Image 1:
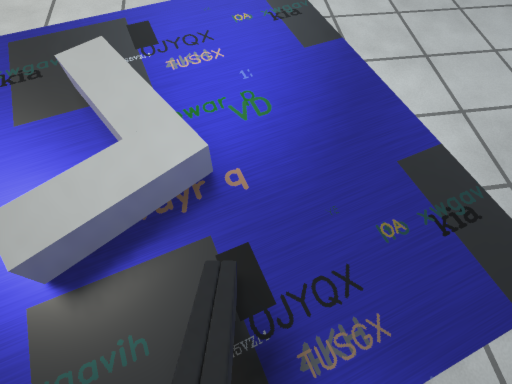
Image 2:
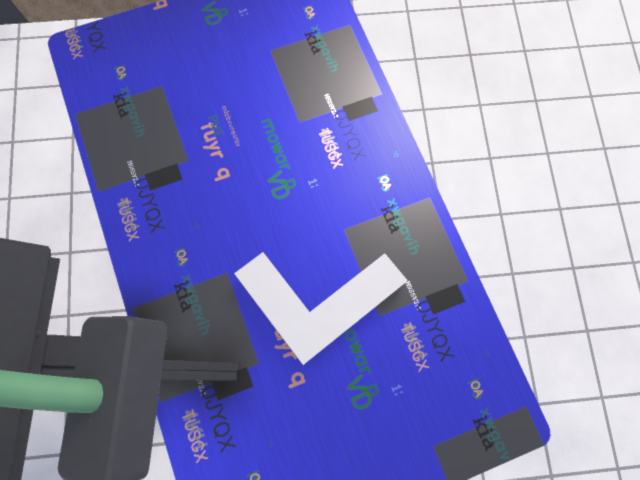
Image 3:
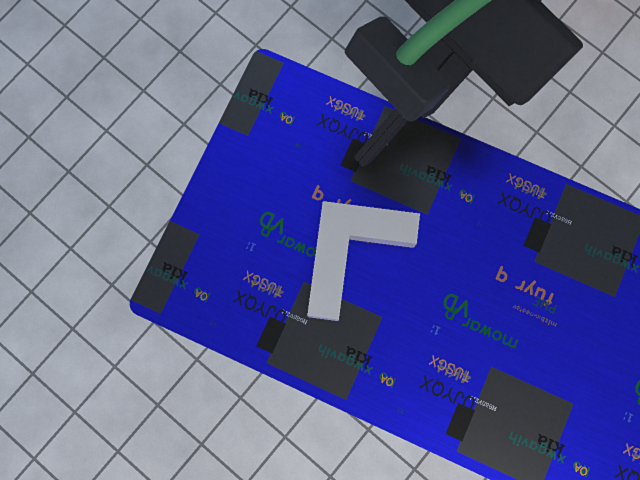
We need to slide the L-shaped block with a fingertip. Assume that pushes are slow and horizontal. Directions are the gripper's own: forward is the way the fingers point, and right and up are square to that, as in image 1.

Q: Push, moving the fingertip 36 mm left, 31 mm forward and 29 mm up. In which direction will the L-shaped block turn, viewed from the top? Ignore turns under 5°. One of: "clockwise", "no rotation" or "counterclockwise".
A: no rotation

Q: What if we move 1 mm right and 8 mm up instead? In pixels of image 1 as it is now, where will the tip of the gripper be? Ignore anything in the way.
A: [224, 256]

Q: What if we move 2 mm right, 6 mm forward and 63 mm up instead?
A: [226, 96]
